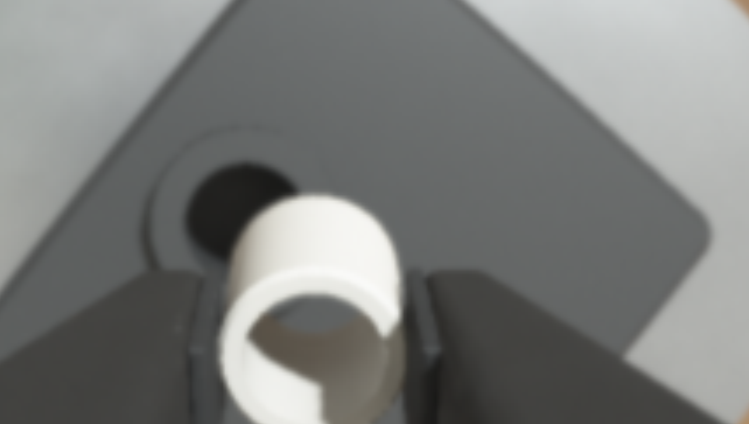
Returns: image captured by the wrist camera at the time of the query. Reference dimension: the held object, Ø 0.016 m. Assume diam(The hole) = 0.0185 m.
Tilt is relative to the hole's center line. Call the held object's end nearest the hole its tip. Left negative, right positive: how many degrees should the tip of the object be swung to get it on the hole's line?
-6.2°
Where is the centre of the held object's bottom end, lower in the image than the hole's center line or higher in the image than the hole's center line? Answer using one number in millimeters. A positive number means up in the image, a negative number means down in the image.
1.5
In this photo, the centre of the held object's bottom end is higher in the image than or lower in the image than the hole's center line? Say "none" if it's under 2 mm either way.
none
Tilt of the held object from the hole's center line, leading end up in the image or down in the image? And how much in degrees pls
up, 12.5 deg
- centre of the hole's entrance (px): x=246, y=224
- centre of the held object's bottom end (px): x=313, y=275
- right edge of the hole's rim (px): x=308, y=223
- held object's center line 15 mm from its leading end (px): x=313, y=338
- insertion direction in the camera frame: [-0.11, -0.14, 0.98]
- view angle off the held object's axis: 20.9 deg
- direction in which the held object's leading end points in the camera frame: [0.00, -0.36, 0.93]
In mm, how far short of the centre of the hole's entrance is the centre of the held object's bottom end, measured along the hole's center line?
Unclear from nearly end-on: roughly 50 to 69 mm. A side view would help.
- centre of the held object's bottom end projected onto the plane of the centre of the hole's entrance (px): x=266, y=214
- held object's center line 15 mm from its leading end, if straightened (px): x=333, y=301
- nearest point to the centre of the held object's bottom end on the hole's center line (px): x=283, y=291
